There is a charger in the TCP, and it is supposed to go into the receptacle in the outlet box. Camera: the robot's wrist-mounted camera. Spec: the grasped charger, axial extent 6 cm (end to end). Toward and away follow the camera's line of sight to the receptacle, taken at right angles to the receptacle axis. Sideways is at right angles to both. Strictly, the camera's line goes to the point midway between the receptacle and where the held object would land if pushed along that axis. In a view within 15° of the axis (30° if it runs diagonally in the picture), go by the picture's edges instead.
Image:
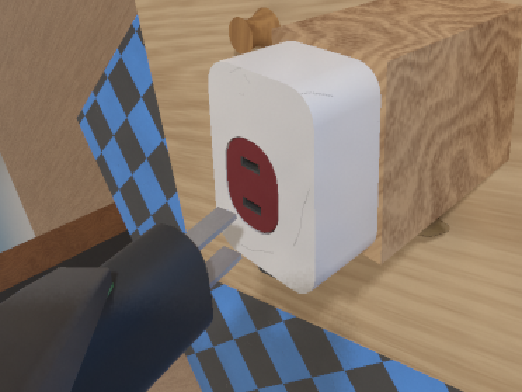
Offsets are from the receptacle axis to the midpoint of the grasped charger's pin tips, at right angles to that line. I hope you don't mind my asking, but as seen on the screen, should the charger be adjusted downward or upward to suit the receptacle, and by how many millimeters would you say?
Upward, 8 mm
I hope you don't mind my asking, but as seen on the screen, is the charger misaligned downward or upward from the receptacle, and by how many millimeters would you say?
Downward, 8 mm
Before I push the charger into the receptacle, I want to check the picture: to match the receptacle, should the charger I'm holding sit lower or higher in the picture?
higher
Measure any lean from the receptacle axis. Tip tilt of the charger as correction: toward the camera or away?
As correction, the tip should be tilted 5° toward the camera.
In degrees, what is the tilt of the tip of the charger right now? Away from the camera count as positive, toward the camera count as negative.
+5°
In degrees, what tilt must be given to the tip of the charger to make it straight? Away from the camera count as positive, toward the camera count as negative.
-5°
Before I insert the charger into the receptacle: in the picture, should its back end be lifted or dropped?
Lifted
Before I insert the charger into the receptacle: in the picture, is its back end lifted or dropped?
Dropped
